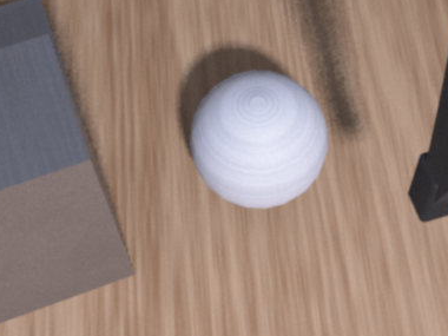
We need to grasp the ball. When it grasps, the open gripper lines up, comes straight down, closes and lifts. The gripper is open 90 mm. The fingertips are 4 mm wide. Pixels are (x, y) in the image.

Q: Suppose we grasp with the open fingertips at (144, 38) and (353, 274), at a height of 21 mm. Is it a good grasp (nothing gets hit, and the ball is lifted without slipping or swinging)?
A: Yes
